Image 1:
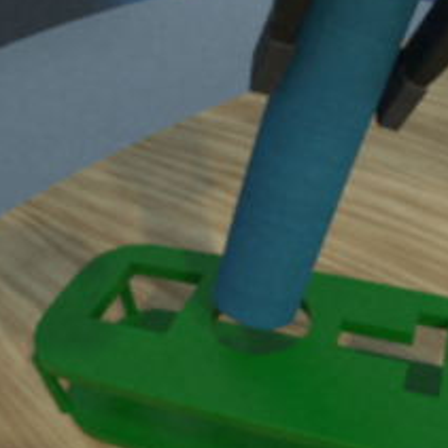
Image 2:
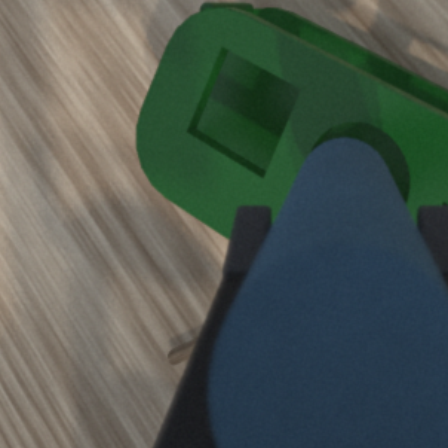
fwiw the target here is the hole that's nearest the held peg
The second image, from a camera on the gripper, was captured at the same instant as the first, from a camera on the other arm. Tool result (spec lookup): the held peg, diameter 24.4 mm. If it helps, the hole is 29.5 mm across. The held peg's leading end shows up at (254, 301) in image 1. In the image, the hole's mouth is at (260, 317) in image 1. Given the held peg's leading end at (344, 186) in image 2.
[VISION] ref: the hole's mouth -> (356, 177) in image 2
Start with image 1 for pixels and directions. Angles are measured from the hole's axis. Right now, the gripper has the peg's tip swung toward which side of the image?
Left

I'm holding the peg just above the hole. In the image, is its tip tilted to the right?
No

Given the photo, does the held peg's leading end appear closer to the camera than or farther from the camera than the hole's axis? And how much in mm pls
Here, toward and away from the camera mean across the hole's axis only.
Closer, 1 mm

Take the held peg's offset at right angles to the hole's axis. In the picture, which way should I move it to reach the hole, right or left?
right

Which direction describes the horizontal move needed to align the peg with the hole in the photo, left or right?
Right

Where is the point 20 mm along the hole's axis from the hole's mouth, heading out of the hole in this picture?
(255, 263)

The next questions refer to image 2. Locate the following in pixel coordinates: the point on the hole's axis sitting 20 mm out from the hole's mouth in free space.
(331, 197)

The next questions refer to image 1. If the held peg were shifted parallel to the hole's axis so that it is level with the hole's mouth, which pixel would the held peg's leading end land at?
(256, 319)

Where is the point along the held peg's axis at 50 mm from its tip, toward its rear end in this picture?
(310, 134)

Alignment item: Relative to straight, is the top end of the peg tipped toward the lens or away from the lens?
The top end is tipped 7° away from the lens.

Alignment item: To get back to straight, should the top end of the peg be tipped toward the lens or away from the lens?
The top end should be tipped 7° toward the lens.

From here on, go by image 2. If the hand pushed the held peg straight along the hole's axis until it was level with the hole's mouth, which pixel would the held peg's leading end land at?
(352, 179)

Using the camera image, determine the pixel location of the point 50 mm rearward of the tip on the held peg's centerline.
(344, 228)
